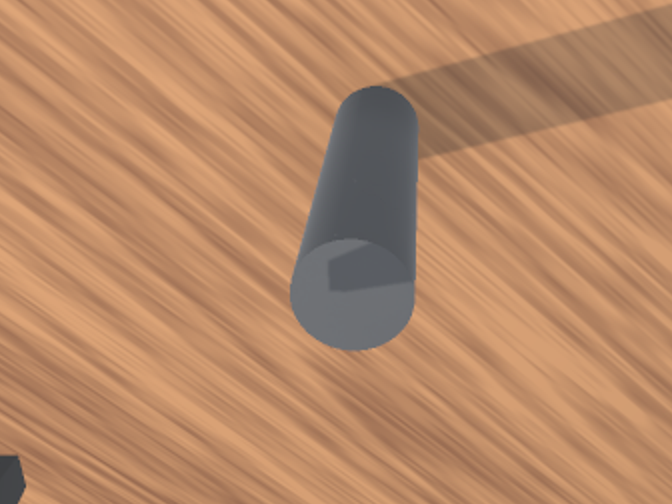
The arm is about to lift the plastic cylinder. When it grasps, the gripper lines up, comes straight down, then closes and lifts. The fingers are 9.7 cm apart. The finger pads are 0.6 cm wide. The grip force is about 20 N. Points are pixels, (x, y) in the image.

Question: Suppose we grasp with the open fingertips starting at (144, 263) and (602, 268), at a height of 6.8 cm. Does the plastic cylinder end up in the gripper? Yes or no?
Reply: Yes
